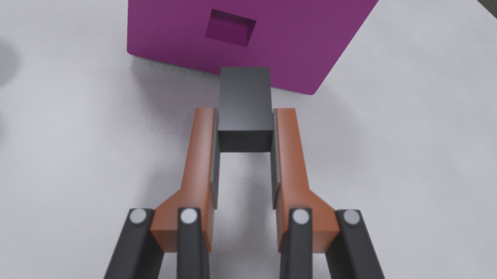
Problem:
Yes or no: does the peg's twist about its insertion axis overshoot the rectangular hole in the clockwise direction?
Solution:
No
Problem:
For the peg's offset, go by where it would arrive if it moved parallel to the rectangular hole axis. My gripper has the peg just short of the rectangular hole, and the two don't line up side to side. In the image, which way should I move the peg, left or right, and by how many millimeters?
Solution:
Left, 7.8 mm
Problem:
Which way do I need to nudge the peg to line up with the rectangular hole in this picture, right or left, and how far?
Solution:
Left, 7.8 mm
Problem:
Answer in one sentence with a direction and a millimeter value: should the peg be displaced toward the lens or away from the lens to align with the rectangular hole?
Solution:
It should be displaced 2.1 mm away from the lens.
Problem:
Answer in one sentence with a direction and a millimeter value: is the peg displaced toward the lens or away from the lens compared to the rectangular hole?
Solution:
It is displaced 2.1 mm toward the lens.
